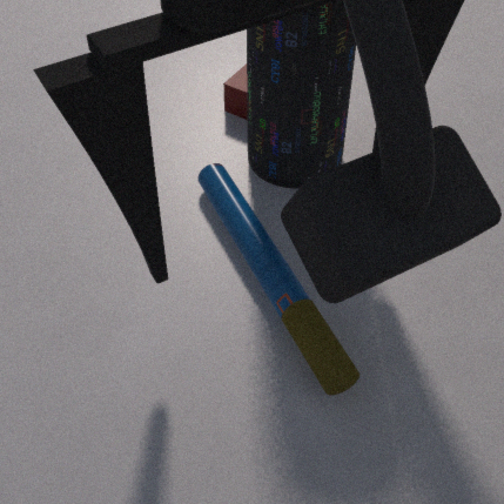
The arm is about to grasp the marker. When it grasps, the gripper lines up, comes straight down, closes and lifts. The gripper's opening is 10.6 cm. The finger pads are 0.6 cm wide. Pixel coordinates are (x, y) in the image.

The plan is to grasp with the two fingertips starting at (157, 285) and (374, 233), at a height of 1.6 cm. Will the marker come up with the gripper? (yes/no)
no
